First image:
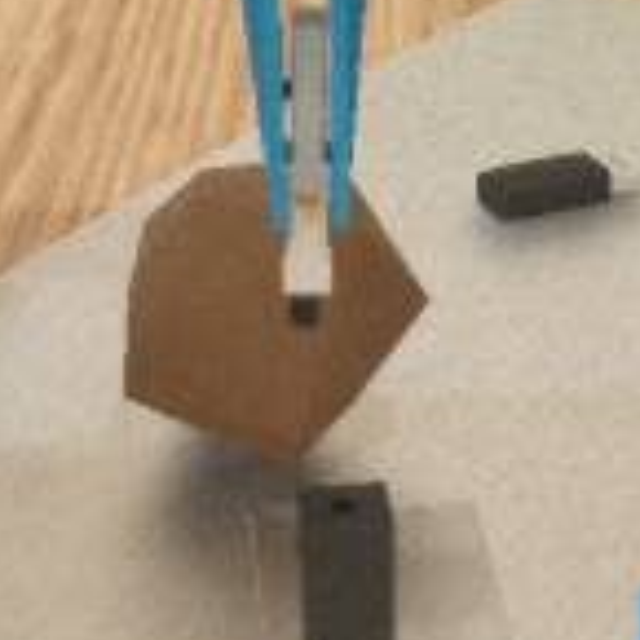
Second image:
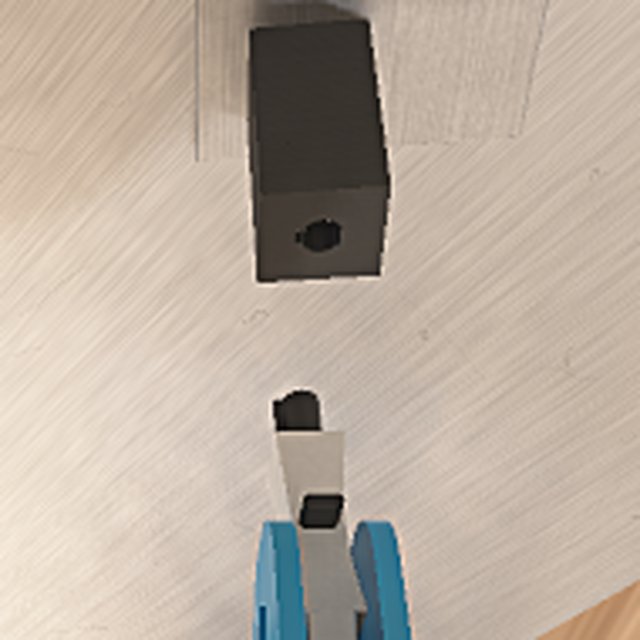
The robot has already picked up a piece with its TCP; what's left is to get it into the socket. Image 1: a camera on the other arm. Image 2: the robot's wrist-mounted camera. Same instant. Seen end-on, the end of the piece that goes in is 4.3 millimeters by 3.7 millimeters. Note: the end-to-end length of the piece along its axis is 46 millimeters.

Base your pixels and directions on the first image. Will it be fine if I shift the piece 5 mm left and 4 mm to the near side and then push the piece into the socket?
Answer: Not yet. That move goes the wrong way. Tilt the piece's tail end 2.4 degrees to the far side, pivoting on its tip. Turn it 3.8 degrees counterclockwise, as seen from its tail end. Move the piece 5 mm right and 4 mm to the near side. Then push it straight in.
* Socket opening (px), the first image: (344, 506)
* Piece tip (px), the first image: (307, 322)
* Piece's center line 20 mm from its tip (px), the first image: (307, 194)
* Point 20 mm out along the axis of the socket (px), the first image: (341, 387)
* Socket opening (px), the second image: (321, 236)
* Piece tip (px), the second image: (299, 402)
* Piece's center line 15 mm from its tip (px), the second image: (312, 529)
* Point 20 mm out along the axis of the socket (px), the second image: (334, 372)
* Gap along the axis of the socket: 28 mm
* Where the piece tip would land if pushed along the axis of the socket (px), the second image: (283, 204)
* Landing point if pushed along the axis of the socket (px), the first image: (313, 491)
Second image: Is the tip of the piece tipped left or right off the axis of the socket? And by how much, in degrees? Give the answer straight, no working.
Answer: 1.3 degrees left
